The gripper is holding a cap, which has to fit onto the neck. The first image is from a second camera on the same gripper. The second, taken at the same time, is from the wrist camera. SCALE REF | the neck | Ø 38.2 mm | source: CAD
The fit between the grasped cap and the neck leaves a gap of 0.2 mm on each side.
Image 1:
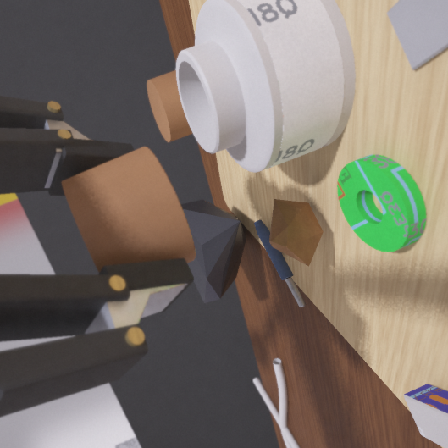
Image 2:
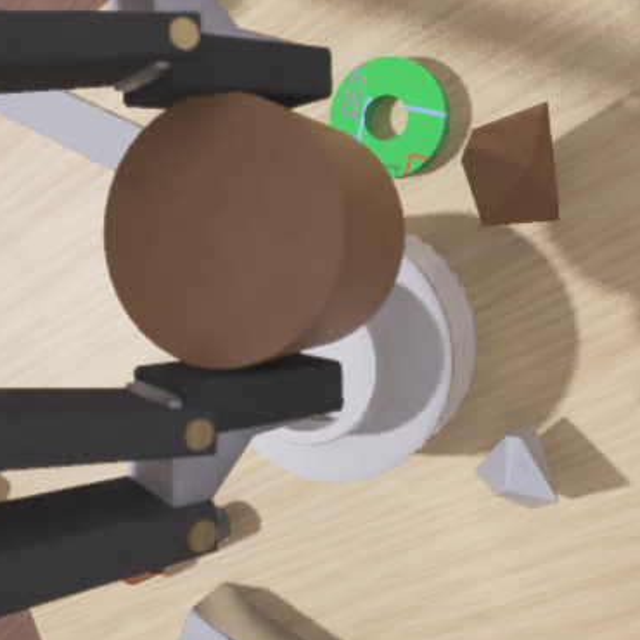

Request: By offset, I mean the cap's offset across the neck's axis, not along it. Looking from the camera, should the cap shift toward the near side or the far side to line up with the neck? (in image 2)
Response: Far side

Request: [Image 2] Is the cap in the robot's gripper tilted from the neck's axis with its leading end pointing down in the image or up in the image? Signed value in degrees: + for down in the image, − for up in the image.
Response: +3

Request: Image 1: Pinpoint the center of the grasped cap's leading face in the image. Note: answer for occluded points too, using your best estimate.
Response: [168, 204]

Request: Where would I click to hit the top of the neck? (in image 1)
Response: [195, 105]

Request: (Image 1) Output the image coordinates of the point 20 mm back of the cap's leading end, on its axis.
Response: [116, 226]

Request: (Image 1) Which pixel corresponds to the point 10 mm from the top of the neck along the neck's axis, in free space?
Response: [169, 114]

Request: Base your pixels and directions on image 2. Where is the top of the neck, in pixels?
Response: [298, 362]

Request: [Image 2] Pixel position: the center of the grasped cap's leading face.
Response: [297, 235]

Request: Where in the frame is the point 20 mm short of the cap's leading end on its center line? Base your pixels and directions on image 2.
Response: [247, 231]

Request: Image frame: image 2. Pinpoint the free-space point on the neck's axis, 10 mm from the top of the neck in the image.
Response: [278, 370]

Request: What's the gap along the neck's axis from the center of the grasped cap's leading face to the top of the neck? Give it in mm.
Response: 23 mm

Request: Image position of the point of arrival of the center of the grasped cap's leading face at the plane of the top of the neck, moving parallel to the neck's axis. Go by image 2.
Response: [342, 233]

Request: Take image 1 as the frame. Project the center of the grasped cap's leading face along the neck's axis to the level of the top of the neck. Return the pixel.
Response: [228, 180]
